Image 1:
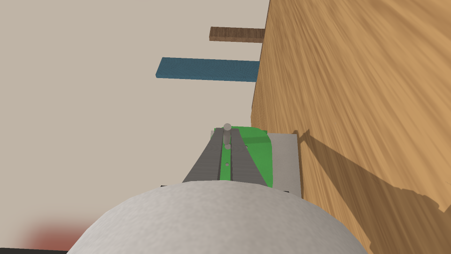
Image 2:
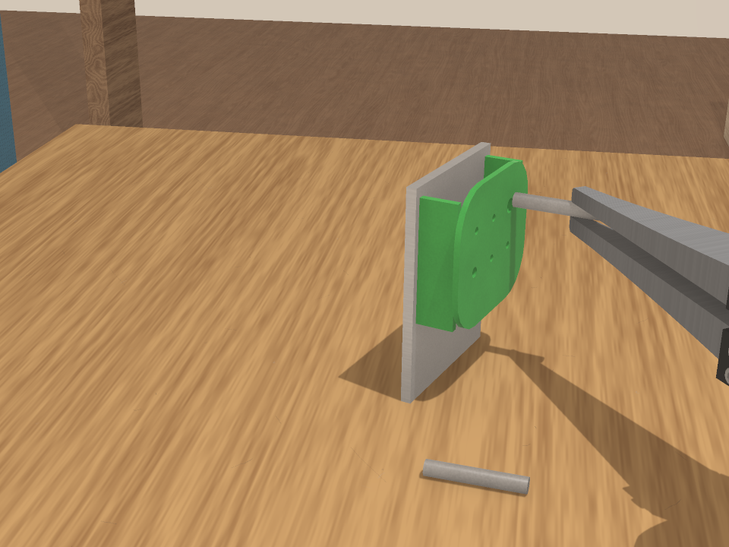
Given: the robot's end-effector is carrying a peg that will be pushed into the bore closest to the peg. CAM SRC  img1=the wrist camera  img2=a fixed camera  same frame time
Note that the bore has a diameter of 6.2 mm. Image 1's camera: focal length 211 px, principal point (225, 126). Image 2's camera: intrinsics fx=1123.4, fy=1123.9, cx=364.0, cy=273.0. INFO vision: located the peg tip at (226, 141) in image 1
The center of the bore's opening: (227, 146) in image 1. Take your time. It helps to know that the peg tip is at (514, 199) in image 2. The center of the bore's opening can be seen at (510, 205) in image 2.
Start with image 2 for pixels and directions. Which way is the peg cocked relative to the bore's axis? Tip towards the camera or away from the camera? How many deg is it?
2.6° towards

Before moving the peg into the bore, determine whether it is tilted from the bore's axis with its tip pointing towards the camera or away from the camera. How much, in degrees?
2.6° towards

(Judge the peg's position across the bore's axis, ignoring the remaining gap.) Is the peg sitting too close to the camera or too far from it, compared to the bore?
Too far

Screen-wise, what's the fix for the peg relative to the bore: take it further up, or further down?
Take it further down on the screen.

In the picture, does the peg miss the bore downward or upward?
It misses upward in the picture.

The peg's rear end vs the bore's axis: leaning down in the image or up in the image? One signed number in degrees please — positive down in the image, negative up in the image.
-0.7
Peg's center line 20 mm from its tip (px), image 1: (227, 134)
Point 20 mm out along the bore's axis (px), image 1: (228, 140)
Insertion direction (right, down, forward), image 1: [-0.01, 0.34, 0.94]
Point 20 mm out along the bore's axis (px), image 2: (557, 214)
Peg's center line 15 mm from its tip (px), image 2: (550, 205)
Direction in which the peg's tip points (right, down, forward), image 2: [-0.90, -0.18, 0.40]
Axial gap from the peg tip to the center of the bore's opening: 0 mm
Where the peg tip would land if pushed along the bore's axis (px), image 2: (514, 199)
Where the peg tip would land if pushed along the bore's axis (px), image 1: (226, 141)

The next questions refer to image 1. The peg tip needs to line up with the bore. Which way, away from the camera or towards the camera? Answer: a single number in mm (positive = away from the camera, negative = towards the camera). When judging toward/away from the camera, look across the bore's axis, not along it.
-4

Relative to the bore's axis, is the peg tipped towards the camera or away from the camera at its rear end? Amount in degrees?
2.7° away
